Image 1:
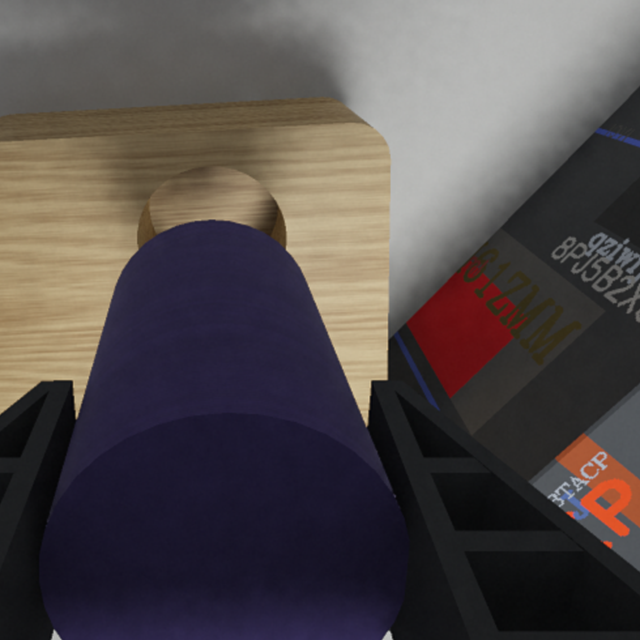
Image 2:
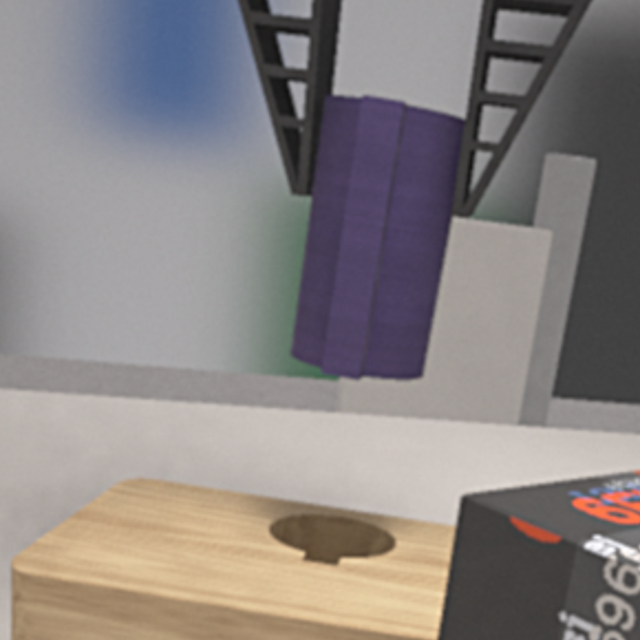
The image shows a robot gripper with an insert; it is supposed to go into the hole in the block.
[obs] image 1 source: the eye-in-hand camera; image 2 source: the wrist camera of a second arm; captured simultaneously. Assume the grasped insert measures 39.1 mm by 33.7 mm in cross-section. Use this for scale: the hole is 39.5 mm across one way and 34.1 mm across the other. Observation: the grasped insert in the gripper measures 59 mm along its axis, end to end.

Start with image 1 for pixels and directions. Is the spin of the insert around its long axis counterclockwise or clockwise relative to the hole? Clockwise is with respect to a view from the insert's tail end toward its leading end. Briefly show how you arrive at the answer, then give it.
Across its leading end, its midline runs from (111, 317) to (311, 314)
Matched to the hole, that would run from (112, 322) to (311, 309)
So it's rolled about 3° clockwise
Final answer: Clockwise
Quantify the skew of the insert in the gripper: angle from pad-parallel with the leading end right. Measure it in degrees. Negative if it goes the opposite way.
-2
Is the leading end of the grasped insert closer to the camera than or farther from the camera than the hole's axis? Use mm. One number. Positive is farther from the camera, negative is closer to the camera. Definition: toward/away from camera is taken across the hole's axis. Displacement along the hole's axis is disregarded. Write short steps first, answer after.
Image 1: leading end at (211, 316), hole at (212, 239)
Image 2: leading end at (357, 364), hole at (332, 535)
Let g be the gap along the axis, d the offset away from image 1's camera, and s the offset to the right in image 1
s ≈ 0.7 mm
In image 1 it looks 12.8 mm out along the axis: 0.3 g + 0.95 d - 0.01 s = 12.8
In image 2 it looks 43.1 mm out along the axis: 0.95 g - 0.32 d - 0.07 s = 43.1
Solving: g = 45.2 mm, d = -0.8 mm
Final answer: -0.8
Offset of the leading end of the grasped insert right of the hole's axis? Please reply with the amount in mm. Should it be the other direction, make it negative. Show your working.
Leading end at (211, 316), hole at (212, 239)
Gap along the axis ≈ 45.3 mm
Pushed straight in, it lands at (215, 236)
Its miss has a component of 3.1 px right
Scale that way ≈ 4.4 px/mm
Offset = 3.1 / 4.4 = 0.7 mm
Final answer: 0.7
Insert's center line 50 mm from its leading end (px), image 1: (222, 513)
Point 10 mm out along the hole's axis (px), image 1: (211, 254)
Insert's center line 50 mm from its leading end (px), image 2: (391, 150)
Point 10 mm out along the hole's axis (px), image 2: (337, 499)
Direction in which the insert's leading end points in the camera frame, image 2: [-0.16, 0.93, 0.34]
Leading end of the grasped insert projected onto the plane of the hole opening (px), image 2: (336, 534)
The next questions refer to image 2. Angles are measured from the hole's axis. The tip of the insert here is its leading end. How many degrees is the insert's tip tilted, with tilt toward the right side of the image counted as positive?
-2°
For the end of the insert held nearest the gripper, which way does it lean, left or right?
right
